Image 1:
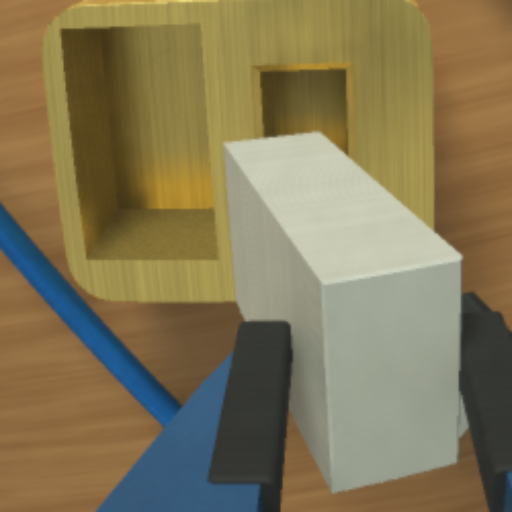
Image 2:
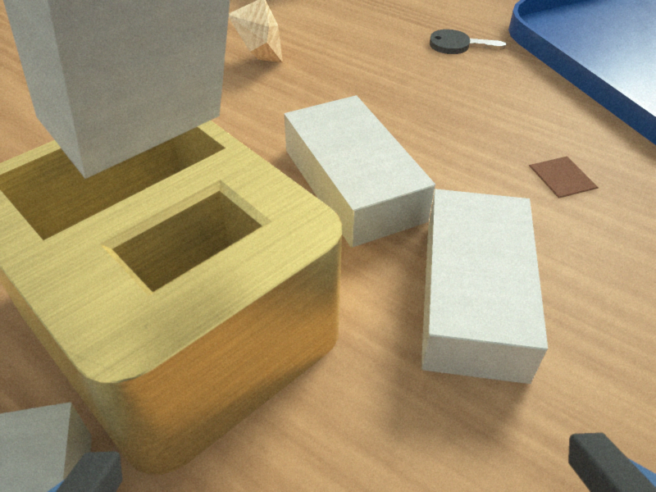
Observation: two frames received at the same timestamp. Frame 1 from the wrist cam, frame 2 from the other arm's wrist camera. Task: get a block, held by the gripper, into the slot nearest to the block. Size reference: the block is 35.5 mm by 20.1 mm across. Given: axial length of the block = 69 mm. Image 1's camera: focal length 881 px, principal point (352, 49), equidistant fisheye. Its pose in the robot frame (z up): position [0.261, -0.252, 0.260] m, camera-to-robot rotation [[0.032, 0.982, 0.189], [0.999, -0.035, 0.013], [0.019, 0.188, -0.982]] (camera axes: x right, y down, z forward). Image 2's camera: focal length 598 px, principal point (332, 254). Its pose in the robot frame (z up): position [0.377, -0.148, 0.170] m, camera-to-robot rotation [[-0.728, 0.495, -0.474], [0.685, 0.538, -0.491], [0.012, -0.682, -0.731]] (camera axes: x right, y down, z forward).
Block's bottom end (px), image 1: (276, 218)
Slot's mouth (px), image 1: (305, 143)
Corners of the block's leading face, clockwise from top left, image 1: (223, 142), (318, 131), (326, 286), (235, 300)
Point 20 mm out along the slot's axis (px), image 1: (302, 169)
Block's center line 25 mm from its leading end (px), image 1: (309, 264)
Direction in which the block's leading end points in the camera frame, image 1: [-0.32, -0.16, 0.93]
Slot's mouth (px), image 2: (187, 232)
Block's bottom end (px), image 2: (132, 117)
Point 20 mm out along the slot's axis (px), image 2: (174, 176)
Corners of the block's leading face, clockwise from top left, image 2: (36, 118), (171, 64), (219, 117), (85, 179)
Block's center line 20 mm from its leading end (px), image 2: (126, 51)
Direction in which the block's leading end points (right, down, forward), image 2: [-0.22, 0.49, 0.84]
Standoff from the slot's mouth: 37 mm
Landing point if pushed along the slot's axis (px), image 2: (163, 230)
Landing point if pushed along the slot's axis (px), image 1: (285, 162)

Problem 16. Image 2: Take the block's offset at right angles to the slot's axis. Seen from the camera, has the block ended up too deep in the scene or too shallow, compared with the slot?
Too deep

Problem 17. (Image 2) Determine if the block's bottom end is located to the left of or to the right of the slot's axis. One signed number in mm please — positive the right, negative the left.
-6

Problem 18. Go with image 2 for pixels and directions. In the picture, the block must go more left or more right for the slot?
More right

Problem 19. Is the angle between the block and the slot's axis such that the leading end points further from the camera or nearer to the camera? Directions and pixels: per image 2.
Further

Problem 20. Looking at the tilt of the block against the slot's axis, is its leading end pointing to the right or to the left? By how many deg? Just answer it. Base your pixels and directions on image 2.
7.2° left

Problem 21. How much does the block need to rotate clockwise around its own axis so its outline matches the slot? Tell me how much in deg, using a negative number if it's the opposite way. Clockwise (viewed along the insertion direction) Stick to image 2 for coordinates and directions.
0.0
